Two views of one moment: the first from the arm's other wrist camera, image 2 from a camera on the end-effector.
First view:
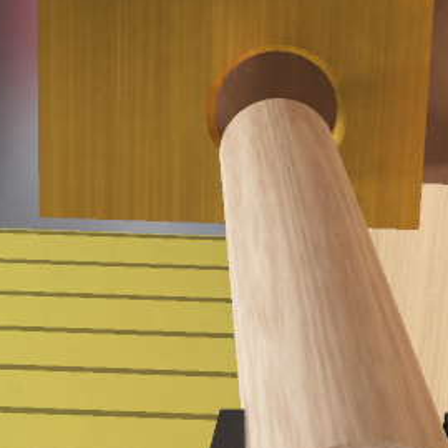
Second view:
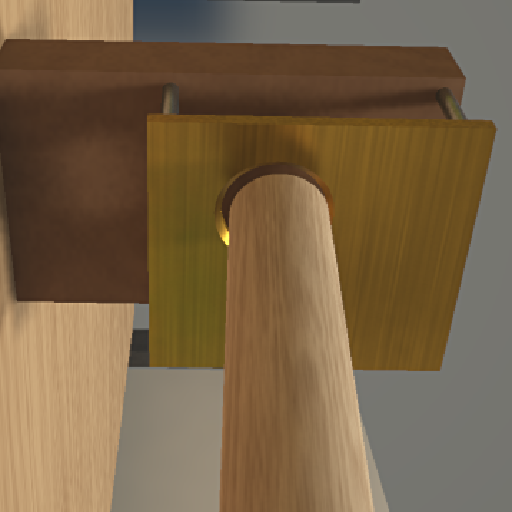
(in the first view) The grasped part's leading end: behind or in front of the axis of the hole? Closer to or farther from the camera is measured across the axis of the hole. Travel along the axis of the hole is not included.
Behind
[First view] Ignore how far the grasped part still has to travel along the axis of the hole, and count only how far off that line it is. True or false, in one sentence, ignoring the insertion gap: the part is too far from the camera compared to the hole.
True, it is too far from the camera.
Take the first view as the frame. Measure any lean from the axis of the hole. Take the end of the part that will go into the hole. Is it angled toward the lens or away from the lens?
Toward the lens
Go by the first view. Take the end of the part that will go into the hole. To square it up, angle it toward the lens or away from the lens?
Away from the lens
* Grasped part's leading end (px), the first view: [277, 153]
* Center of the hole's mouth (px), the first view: [276, 113]
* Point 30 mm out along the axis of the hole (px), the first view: [281, 158]
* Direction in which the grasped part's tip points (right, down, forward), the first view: [-0.03, -0.22, 0.97]
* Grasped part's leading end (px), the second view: [278, 217]
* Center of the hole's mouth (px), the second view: [274, 213]
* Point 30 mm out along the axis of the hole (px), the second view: [283, 280]
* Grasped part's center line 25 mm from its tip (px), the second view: [282, 273]
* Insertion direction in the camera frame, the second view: [0.00, -0.53, 0.85]
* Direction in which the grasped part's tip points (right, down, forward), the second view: [0.06, -0.50, 0.86]
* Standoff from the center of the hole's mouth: 11 mm
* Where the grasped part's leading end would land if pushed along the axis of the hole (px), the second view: [275, 195]
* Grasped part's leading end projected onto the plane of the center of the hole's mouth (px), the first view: [275, 137]
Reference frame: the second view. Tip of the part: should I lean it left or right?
Left.
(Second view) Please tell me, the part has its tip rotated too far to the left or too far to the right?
Too far to the right.
